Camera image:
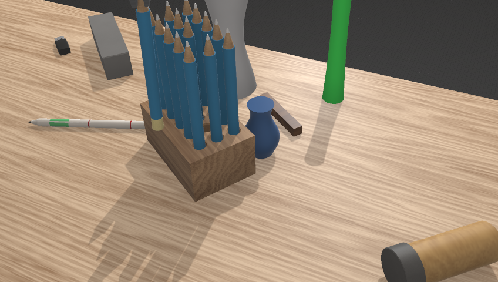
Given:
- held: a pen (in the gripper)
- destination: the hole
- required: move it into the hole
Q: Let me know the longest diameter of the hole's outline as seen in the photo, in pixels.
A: 12 px
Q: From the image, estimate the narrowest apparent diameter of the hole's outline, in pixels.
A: 7 px
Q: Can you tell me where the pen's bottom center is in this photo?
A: [158, 128]
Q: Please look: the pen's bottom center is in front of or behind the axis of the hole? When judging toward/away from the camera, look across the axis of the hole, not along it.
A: In front
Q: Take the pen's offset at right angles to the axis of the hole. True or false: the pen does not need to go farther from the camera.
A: False
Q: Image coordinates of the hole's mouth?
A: [207, 127]
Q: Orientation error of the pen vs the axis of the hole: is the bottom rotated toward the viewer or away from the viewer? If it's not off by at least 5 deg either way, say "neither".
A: neither
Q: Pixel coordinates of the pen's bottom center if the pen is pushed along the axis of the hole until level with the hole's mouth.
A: [160, 140]
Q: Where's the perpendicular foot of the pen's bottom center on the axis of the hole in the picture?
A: [205, 114]
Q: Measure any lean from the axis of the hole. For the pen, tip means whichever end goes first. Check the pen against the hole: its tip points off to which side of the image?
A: Left
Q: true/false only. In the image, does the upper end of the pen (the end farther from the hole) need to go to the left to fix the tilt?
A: true
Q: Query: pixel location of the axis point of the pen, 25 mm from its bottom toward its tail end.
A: [155, 103]
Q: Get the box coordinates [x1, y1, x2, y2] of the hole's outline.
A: [201, 123, 213, 131]
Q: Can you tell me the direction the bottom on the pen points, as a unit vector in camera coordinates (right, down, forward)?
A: [-0.01, 0.78, 0.63]
